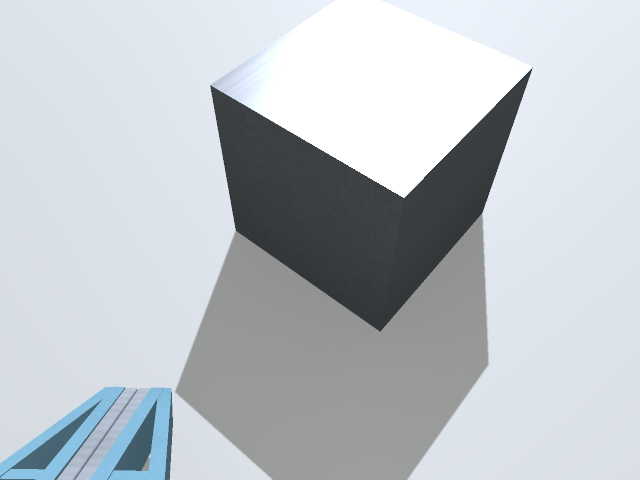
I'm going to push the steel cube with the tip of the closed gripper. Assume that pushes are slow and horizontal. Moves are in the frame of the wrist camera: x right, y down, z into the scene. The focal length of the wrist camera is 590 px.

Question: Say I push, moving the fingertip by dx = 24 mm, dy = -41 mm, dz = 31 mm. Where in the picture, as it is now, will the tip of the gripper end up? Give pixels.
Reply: (275, 206)

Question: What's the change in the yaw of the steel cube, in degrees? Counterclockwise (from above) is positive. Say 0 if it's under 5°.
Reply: -17

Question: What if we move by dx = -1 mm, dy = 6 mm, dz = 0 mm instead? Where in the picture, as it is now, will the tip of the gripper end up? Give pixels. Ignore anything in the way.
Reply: (135, 436)

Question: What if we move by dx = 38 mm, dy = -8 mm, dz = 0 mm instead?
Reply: (333, 367)

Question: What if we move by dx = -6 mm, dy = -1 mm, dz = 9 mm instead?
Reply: (125, 389)
